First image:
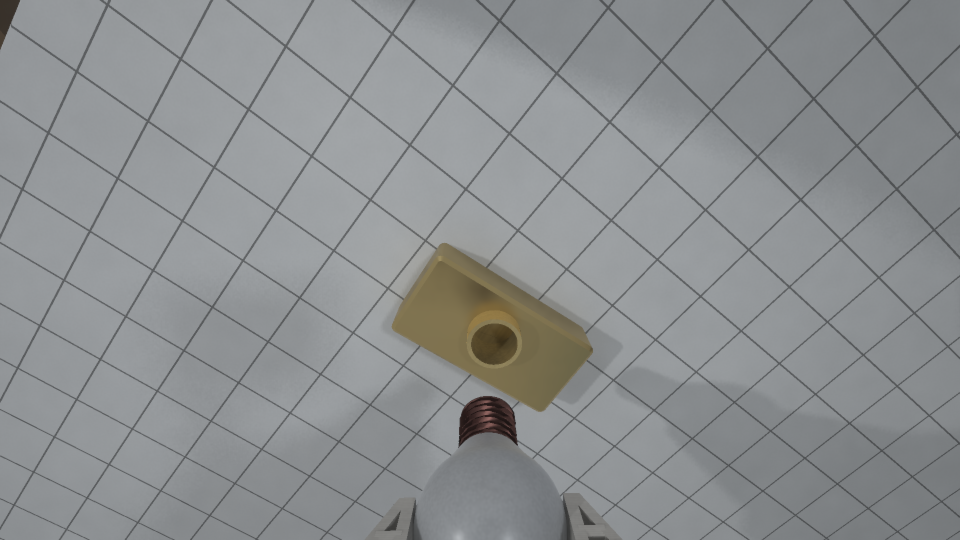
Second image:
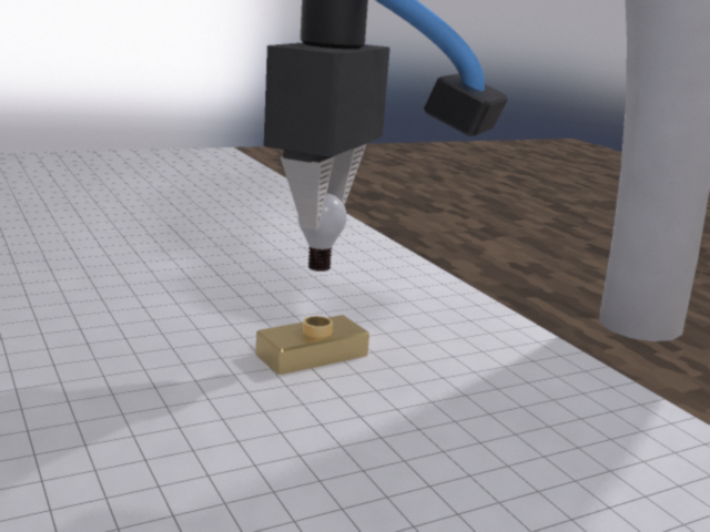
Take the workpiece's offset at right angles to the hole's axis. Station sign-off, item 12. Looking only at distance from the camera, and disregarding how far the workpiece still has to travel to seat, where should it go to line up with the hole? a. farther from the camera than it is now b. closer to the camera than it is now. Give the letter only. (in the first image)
b
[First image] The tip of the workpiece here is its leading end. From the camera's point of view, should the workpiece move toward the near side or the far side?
Toward the near side.
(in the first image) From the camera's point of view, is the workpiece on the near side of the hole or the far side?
The far side.
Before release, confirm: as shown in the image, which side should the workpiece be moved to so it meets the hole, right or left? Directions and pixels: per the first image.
Right
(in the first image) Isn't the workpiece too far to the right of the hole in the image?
No
